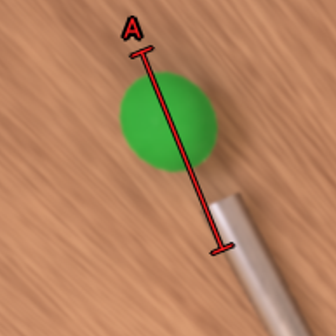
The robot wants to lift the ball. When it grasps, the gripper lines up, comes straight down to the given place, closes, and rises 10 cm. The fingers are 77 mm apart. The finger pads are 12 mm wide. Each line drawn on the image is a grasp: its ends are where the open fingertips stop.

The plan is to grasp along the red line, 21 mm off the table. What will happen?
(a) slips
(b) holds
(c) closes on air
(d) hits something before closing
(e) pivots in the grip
b
